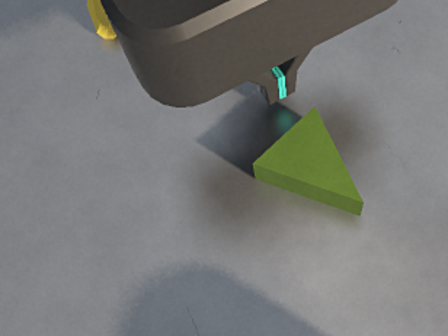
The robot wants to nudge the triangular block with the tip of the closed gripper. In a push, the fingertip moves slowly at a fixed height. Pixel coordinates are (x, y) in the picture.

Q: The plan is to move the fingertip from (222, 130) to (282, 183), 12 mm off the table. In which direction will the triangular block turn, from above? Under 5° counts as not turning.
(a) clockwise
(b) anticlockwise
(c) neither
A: b
